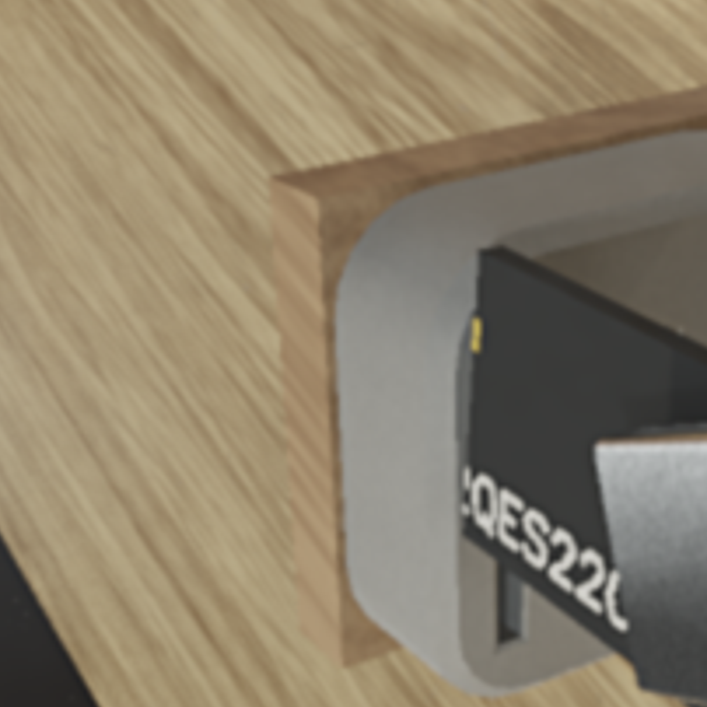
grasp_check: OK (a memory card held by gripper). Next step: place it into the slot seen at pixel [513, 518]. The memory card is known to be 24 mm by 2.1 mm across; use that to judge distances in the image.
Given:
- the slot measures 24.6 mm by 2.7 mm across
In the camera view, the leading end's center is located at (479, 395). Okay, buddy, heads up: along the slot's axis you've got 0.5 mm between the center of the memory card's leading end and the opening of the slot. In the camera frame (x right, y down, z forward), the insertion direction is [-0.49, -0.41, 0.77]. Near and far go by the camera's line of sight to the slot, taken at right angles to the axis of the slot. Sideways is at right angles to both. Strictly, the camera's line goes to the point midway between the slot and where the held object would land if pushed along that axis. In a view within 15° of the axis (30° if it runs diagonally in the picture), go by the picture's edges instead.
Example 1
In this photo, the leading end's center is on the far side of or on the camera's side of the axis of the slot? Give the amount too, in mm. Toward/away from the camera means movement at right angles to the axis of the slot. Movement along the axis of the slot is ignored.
11 mm to the camera's side
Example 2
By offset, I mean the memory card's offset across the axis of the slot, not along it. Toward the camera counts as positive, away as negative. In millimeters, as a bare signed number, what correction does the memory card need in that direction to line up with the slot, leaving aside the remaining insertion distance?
-11
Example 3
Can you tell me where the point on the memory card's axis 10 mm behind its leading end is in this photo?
(555, 443)
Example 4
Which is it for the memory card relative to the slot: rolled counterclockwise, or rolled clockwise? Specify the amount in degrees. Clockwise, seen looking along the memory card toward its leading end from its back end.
3° clockwise
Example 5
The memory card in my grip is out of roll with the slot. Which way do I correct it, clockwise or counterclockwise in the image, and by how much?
Counterclockwise, by 3°.
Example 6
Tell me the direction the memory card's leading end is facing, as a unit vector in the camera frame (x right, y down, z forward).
[-0.47, -0.43, 0.77]
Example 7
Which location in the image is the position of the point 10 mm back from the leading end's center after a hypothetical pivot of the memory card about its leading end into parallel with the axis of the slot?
(557, 439)
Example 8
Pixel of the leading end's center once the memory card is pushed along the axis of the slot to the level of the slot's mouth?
(476, 393)
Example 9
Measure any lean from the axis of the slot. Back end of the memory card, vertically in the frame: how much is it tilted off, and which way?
2°, down
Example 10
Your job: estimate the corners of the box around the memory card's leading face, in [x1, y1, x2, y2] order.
[461, 244, 500, 534]
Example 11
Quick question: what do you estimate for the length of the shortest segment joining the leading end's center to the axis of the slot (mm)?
13
